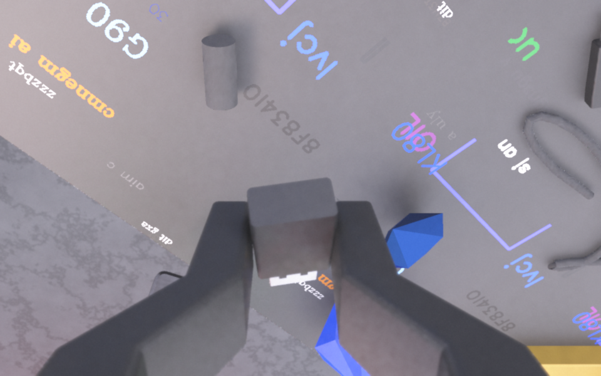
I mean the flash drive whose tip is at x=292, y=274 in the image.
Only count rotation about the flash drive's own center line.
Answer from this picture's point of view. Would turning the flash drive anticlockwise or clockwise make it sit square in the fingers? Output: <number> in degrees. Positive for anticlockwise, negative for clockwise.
-8.6
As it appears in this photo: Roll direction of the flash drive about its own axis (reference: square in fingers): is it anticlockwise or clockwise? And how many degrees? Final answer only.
anticlockwise, 8.6°
